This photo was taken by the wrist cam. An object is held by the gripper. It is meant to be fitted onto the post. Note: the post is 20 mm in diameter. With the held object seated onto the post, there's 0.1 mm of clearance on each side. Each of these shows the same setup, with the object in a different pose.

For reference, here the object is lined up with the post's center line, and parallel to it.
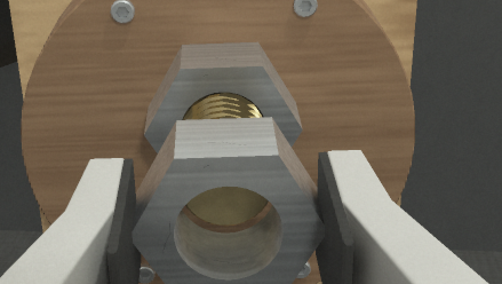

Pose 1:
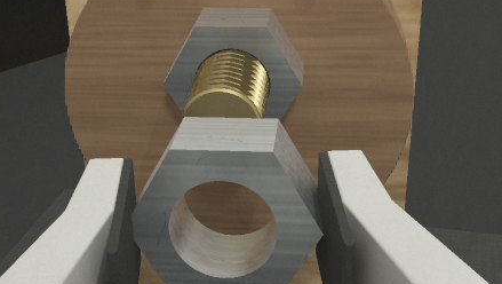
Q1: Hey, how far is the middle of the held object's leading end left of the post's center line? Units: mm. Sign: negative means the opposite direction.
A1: -6

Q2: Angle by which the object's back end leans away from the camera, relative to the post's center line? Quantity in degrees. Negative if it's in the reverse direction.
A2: -3

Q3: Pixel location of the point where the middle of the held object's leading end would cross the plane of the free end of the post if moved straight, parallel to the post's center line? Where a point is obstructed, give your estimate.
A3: [245, 128]

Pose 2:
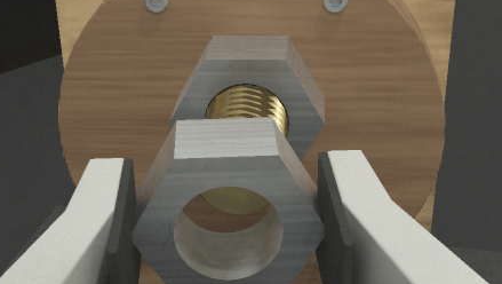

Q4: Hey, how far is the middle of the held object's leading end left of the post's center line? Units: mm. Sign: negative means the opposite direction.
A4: 2

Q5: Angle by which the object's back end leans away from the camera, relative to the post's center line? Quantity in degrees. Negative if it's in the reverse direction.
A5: -2

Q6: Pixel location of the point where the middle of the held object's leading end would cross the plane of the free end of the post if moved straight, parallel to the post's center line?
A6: [229, 175]

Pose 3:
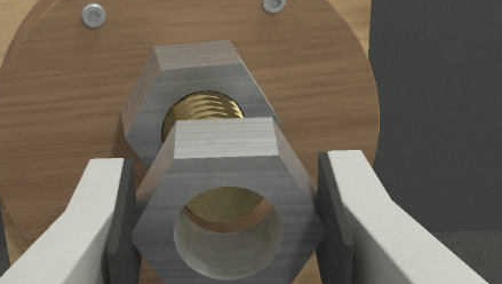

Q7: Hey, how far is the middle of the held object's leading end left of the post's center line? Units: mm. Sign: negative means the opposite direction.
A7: 0

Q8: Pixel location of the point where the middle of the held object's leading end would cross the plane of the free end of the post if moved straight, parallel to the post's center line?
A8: [223, 183]

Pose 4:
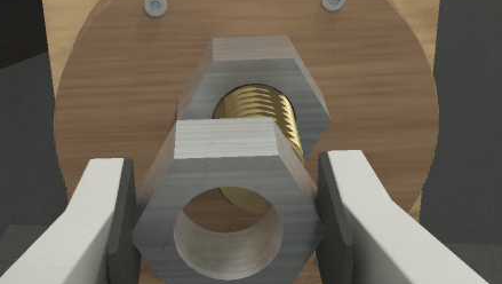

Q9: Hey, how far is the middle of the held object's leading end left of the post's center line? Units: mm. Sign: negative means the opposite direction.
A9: 7

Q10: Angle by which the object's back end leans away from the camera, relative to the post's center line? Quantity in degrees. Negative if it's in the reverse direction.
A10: 0

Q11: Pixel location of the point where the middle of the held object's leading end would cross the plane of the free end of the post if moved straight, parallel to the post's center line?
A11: [225, 174]

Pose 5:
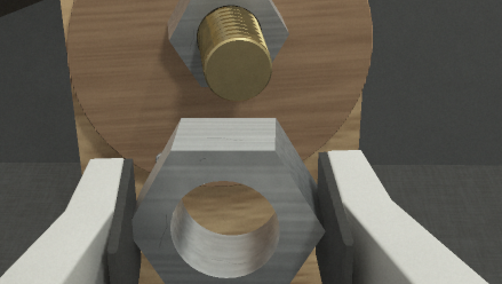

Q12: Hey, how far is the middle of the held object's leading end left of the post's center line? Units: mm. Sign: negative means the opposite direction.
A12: 8

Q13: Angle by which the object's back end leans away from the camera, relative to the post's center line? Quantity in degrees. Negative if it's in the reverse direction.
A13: -7

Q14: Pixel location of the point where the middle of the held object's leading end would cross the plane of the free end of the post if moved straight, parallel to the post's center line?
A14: [206, 61]
